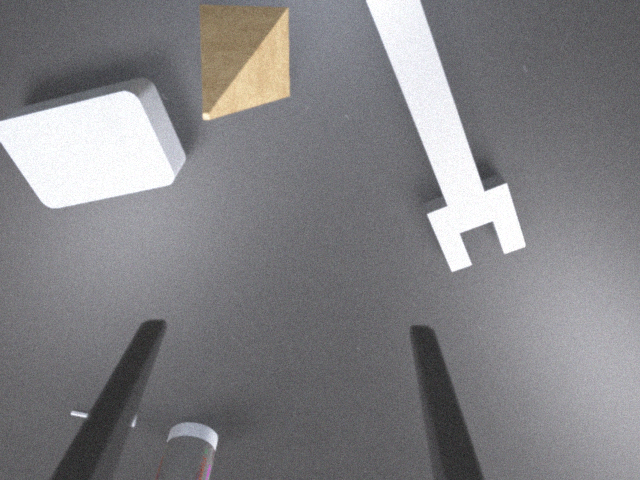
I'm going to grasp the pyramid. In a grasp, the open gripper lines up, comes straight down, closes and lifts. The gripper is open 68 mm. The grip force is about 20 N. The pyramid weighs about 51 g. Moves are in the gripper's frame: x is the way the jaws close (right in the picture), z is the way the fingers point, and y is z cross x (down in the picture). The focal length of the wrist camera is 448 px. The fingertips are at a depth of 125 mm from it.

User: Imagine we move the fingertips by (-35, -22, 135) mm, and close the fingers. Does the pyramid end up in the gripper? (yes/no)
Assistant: yes
